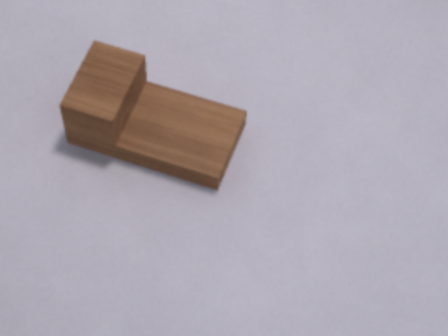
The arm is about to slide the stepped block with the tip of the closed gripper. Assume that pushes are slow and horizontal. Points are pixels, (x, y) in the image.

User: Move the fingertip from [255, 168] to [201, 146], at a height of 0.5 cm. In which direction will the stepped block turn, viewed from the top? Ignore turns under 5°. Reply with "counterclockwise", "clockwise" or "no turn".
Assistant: no turn
